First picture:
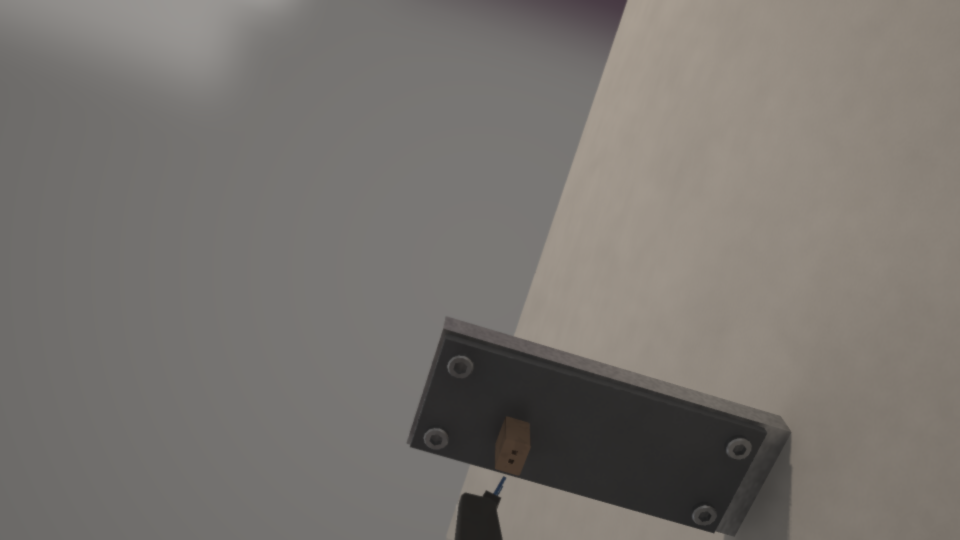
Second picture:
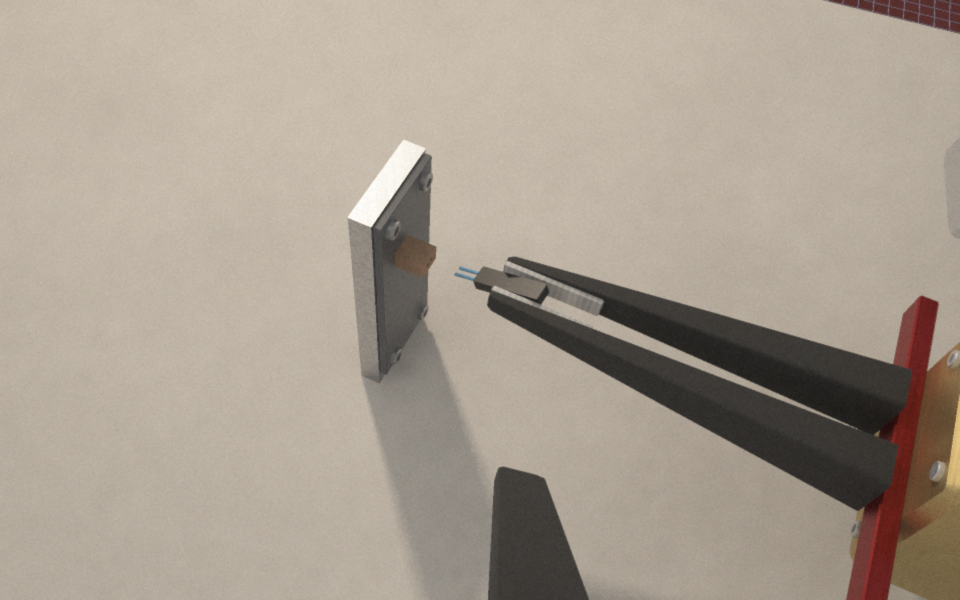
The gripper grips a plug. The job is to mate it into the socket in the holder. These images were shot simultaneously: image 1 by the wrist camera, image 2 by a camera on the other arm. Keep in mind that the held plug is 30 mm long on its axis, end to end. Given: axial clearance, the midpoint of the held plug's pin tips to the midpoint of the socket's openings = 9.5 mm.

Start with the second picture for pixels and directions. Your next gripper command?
Tilt the plug's rear end 5.5 degrees down in the image and 19.1 degrees farther from the camera, pivoting on its tip. Move the plug 1 mm down in the image and 2 mm farther from the camera. Then slide it straight in.
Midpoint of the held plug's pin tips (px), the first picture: (503, 482)
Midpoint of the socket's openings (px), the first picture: (512, 457)
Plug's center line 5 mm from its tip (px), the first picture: (494, 495)
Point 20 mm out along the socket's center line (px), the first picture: (513, 515)
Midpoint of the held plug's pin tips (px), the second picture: (457, 271)
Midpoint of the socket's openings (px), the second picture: (429, 262)
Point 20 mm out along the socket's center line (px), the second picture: (489, 287)
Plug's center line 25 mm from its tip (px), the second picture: (529, 291)
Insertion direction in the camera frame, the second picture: [-0.91, -0.38, 0.19]
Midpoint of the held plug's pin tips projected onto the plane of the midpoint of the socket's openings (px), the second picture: (429, 259)
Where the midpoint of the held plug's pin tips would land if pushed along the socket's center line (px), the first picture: (503, 456)
